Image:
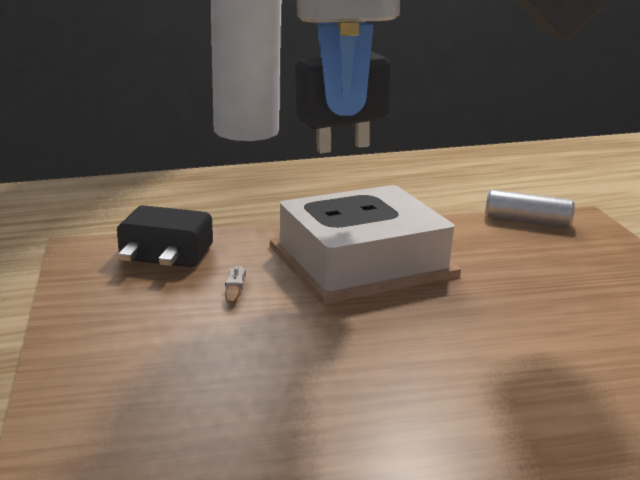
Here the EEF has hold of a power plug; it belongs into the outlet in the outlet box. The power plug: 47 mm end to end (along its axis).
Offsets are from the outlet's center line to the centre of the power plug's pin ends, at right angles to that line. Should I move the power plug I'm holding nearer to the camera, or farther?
I should move it farther.
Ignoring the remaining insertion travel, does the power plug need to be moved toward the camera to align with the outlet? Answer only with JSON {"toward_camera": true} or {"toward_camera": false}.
{"toward_camera": false}
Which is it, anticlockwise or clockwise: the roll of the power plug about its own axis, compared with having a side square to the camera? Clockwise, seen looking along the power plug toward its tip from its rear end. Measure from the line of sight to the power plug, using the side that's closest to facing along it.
Anticlockwise
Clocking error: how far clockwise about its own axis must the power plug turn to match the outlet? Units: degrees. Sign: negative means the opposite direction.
-2.6
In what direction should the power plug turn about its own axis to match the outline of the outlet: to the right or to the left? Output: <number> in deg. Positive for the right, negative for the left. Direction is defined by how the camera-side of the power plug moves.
2.6
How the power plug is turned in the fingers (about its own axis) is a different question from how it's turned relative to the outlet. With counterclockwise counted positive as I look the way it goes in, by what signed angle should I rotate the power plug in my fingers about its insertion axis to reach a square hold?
-20.4°
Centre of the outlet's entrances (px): [350, 210]
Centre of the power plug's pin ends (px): [343, 149]
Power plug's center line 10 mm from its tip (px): [343, 130]
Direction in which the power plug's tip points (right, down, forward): [0.02, 0.90, 0.43]
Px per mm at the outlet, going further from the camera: 0.7
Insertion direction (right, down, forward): [-0.03, 0.90, 0.43]
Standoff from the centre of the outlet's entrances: 36.6 mm
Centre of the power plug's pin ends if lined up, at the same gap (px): [354, 146]
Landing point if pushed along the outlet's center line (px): [340, 213]
